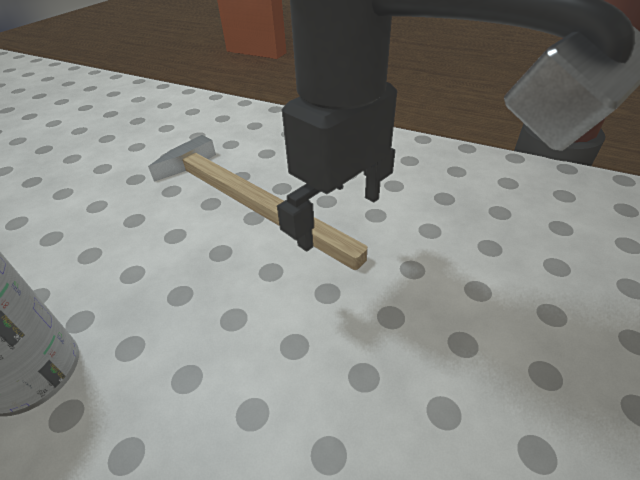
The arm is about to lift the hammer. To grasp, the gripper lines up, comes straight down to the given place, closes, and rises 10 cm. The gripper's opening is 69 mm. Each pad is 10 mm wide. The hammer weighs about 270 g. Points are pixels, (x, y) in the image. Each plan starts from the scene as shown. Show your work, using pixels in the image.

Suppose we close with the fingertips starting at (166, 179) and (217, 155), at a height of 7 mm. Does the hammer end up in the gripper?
Way in: clear.
The fingers overlap it by 9 mm from their tips.
Width at the pads: 19 mm
Once gripped, the pads press on it head-on.
Weight: about 270 g
Center of mass: (198, 162), 3 mm horizontally from the middle of where it's gripped
The pads can hold that.
Answer: Yes

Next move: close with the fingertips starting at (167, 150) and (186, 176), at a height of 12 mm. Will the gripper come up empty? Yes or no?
Way in: clear.
The fingers overlap it by 9 mm from their tips.
Width at the pads: 21 mm
Once gripped, the pads press on it about 10° from head-on.
Weight: about 270 g
Center of mass: (198, 162), 29 mm horizontally from the middle of where it's gripped
The pads can hold that.
Answer: No

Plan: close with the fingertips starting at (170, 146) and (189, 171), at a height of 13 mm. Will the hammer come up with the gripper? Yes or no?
Way in: clear.
The fingers overlap it by 8 mm from their tips.
Width at the pads: 28 mm
Once gripped, the pads press on it about 10° from head-on.
Weight: about 270 g
Center of mass: (198, 162), 22 mm horizontally from the middle of where it's gripped
The pads can hold that.
Answer: Yes

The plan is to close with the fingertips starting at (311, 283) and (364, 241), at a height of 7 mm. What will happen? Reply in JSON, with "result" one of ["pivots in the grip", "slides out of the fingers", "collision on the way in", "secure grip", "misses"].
Way in: clear.
The fingers overlap it by 8 mm from their tips.
Width at the pads: 18 mm
Once gripped, the pads press on it head-on.
Weight: about 270 g
Center of mass: (198, 162), 229 mm horizontally from the middle of where it's gripped
That's more twist than the pads can resist.
Answer: {"result": "pivots in the grip"}

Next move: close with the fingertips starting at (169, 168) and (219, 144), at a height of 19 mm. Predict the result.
Way in: clear.
Between the pads: nothing. They close 4 mm short of it.
Answer: The fingers miss it, and close on air.

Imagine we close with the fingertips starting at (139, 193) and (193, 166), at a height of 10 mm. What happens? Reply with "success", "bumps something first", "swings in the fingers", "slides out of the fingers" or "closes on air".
Way in: a finger hits the hammer at (190, 160).
Answer: bumps something first
